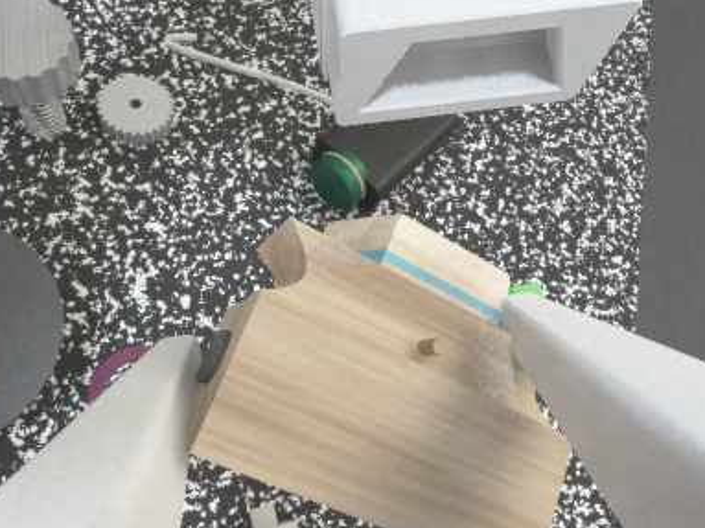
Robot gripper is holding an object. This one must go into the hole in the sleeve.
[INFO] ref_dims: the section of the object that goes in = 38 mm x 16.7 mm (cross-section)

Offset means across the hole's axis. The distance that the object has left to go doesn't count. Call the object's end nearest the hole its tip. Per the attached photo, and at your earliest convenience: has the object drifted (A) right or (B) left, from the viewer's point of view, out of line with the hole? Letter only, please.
B
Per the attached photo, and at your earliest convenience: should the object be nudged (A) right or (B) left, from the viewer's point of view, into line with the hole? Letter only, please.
A
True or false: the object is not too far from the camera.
False
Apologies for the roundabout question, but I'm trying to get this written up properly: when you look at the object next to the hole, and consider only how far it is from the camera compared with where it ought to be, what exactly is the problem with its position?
It's too far from the camera
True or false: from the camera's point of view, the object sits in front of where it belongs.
False
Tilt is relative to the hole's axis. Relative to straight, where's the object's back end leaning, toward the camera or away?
It's leaning toward the camera.
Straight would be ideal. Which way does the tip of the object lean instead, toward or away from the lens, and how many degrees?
Away from the lens, 12°
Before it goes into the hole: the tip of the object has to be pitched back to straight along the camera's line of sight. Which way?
Toward the lens
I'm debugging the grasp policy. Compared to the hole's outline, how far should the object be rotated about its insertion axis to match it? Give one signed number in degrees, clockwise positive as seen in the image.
-21°
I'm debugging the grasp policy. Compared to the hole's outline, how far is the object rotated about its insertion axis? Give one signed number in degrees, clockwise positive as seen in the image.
21°
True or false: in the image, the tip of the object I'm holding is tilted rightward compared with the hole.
True
